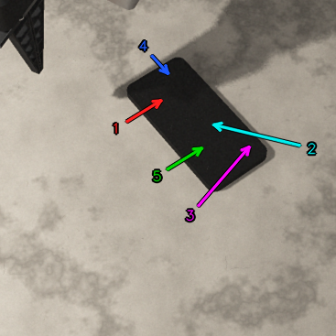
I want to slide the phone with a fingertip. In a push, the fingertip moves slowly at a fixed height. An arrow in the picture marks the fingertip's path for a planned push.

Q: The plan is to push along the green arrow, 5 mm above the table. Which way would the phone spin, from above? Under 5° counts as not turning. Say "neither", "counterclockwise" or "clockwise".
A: counterclockwise
